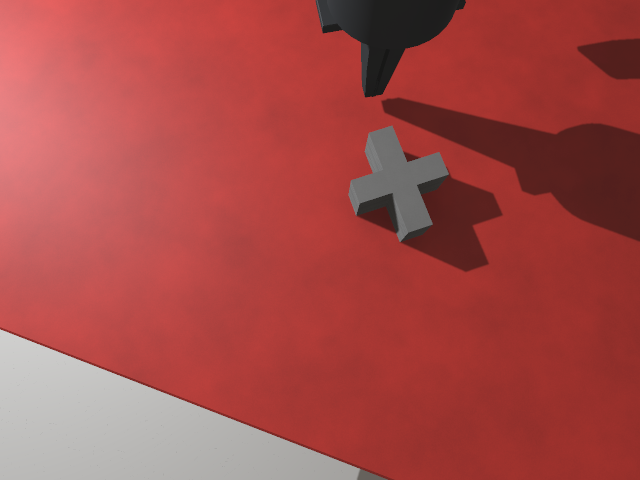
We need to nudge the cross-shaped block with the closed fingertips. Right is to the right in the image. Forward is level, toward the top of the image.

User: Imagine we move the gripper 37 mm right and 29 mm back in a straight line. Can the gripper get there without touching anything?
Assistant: Yes
